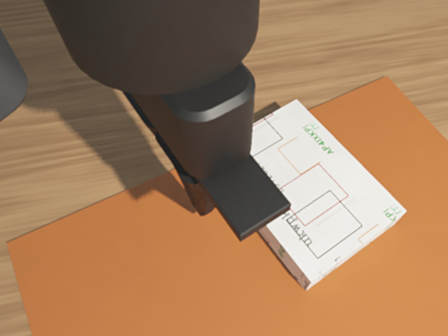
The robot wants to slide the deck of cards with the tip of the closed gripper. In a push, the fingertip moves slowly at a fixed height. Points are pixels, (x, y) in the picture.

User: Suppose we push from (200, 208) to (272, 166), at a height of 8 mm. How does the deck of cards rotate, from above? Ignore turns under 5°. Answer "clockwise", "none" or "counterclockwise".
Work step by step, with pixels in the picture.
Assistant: In the picture, it goes mostly right.
The center of mass is at (300, 187).
The push's line passes above the center of mass.
Pushing right, above the center of mass, turns it clockwise.
Answer: clockwise
